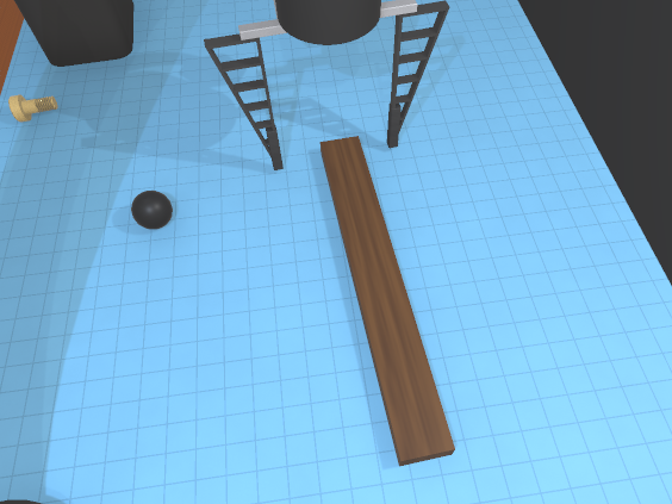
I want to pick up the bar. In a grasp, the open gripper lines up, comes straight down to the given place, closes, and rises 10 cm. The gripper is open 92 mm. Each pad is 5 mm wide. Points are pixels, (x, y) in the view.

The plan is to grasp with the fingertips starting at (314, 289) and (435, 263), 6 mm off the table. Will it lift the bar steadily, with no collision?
Yes
